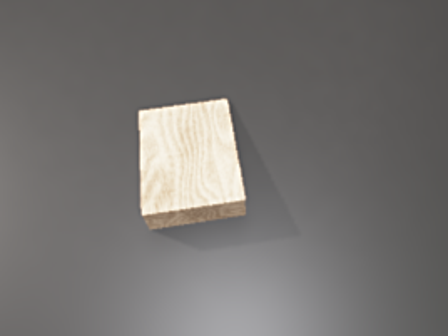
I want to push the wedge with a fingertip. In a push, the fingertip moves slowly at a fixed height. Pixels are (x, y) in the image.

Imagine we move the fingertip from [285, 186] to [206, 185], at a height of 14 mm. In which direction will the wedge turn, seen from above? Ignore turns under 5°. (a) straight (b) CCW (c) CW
c
